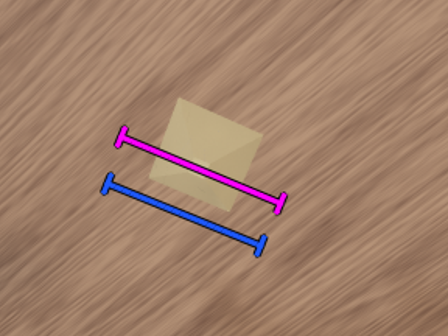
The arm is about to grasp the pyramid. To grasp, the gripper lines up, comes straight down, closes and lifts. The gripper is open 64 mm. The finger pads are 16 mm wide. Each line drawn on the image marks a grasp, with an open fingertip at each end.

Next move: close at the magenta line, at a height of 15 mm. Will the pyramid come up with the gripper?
No
